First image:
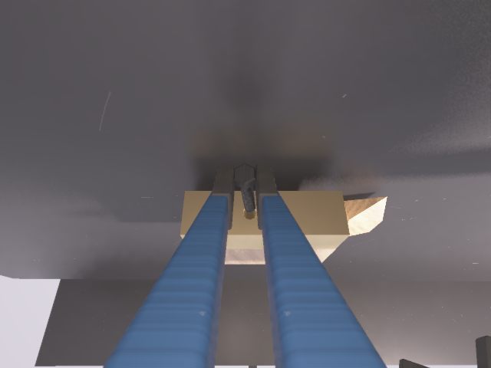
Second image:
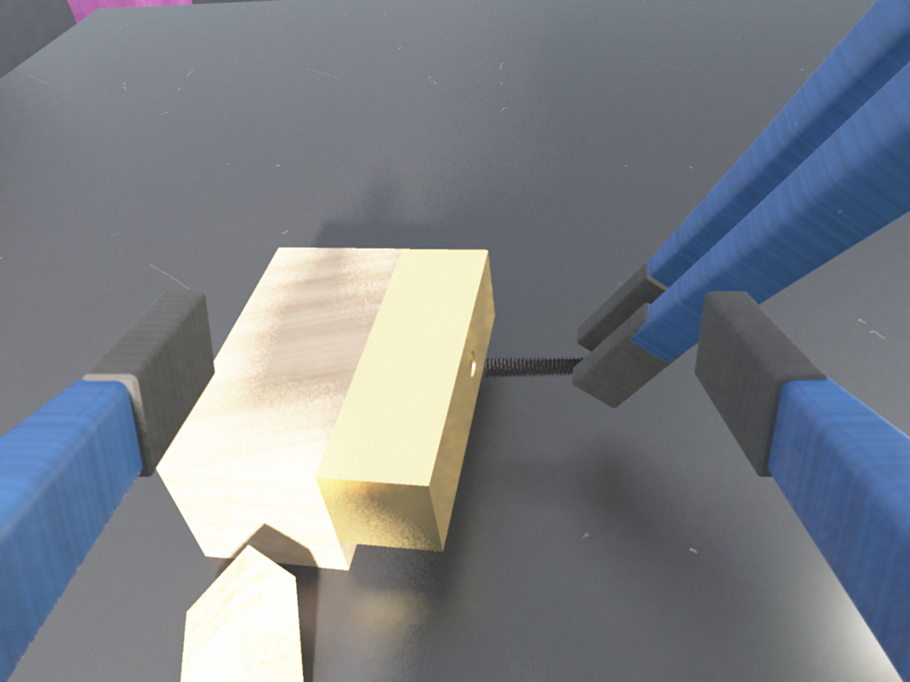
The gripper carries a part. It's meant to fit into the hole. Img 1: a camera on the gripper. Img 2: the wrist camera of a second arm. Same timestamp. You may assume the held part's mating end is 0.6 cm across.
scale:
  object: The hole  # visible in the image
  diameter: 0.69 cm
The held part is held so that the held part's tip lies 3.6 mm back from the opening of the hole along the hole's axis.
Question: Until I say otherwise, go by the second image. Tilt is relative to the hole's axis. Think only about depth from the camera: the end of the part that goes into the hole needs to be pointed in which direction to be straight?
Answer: Away from the camera
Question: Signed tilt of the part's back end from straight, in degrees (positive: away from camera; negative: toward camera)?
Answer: +3°
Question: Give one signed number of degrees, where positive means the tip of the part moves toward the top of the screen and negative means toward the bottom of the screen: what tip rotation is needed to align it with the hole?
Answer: 3
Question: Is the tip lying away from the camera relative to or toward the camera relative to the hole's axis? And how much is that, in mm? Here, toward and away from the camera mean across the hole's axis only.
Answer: Away, 0.9 mm
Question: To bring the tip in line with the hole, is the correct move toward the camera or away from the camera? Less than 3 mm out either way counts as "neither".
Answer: neither
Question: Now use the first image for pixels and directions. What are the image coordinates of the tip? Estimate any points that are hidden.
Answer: [250, 208]
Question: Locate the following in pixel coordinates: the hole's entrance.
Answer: [250, 212]
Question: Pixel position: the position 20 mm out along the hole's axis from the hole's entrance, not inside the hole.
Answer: [250, 197]
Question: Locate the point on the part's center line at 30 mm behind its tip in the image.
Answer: [245, 181]
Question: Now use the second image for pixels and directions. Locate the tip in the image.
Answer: [485, 367]
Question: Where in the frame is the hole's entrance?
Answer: [472, 363]
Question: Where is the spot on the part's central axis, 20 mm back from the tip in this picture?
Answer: [557, 366]
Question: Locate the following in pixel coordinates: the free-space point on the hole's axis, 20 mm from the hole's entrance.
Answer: [543, 366]
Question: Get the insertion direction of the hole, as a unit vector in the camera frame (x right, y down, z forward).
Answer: [-0.98, -0.04, 0.21]
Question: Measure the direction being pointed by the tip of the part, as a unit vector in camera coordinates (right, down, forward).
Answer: [-0.99, 0.02, 0.15]
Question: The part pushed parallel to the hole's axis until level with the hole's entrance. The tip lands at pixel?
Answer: [472, 367]
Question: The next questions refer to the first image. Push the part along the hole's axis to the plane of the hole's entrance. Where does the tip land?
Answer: [250, 210]
